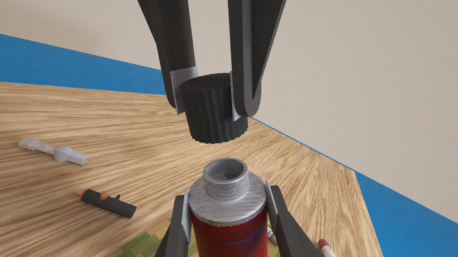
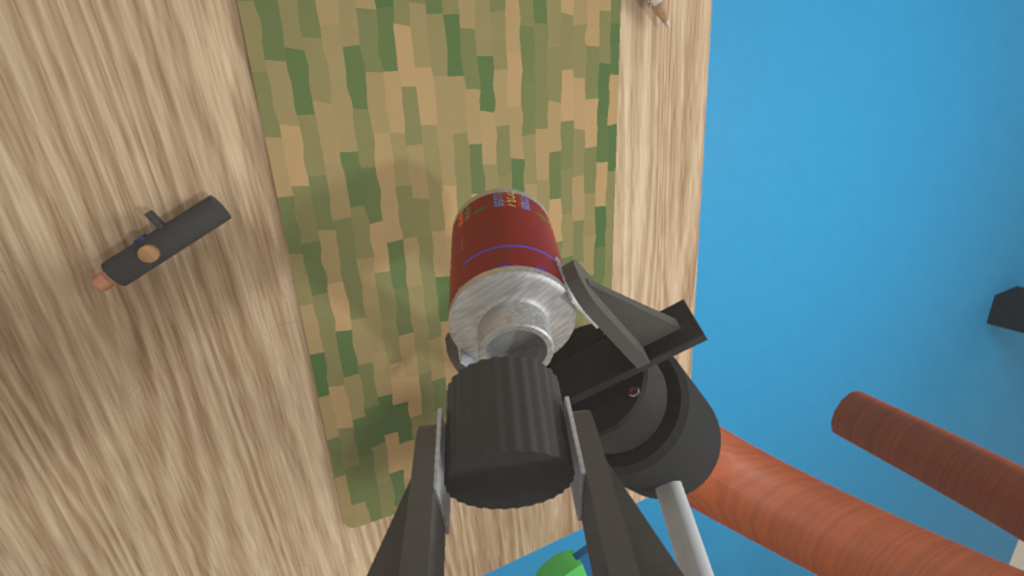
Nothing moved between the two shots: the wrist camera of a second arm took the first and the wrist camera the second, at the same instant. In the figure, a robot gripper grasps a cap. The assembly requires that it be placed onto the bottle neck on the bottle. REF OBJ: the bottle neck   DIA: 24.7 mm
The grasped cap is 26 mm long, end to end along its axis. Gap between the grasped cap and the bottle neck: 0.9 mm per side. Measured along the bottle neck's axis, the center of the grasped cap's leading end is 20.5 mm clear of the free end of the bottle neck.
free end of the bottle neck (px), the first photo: (225, 168)
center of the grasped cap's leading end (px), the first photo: (219, 128)
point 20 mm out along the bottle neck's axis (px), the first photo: (221, 135)
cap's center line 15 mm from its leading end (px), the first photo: (214, 102)
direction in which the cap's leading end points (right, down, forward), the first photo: [0.13, 0.88, 0.46]
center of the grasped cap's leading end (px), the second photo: (503, 390)
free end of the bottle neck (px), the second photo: (516, 353)
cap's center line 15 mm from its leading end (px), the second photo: (506, 440)
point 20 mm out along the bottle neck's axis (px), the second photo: (522, 402)
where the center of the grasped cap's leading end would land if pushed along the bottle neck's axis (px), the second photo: (498, 339)
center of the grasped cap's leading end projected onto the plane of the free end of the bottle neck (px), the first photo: (222, 160)

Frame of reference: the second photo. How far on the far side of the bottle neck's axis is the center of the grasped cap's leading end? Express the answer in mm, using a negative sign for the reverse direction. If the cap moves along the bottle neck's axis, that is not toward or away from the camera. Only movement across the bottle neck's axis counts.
-6.8

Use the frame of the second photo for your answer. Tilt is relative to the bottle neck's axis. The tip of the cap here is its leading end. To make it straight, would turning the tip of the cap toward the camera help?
No

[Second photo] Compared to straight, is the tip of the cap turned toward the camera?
Yes

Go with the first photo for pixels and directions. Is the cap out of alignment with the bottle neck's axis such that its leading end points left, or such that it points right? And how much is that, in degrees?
3 degrees right

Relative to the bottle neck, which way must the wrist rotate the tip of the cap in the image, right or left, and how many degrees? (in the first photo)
Left, 3 degrees

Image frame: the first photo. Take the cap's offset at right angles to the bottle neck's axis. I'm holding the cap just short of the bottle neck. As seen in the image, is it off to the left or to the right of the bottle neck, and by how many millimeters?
To the left, 0.9 mm

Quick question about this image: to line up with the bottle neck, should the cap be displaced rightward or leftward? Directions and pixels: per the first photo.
It should be displaced rightward.
